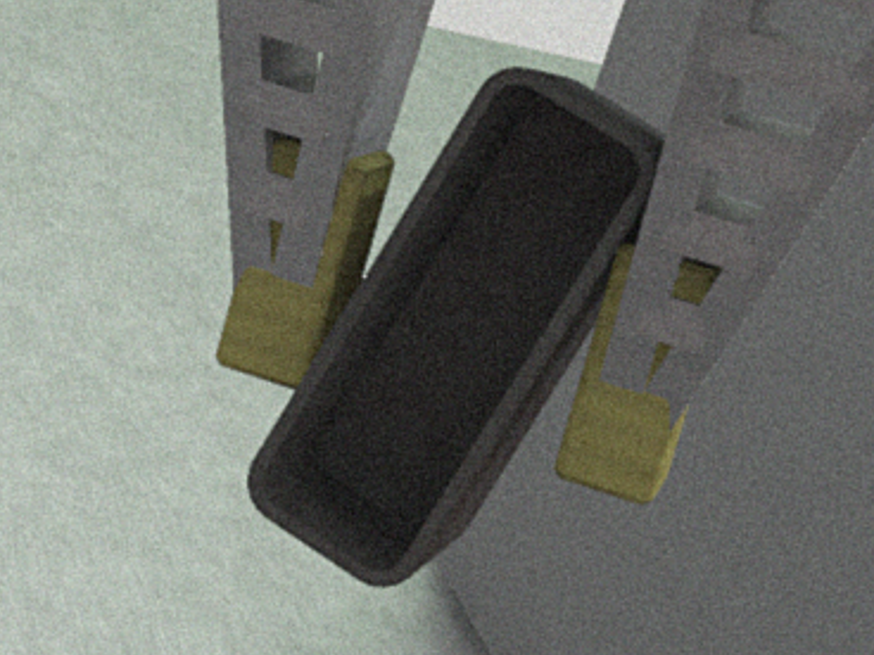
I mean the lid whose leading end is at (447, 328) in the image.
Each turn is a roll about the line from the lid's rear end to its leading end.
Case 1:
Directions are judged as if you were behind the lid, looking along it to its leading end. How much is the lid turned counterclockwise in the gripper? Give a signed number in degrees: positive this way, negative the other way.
+15
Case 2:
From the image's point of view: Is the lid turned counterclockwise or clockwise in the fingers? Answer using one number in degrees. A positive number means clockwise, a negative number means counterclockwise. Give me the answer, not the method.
+15
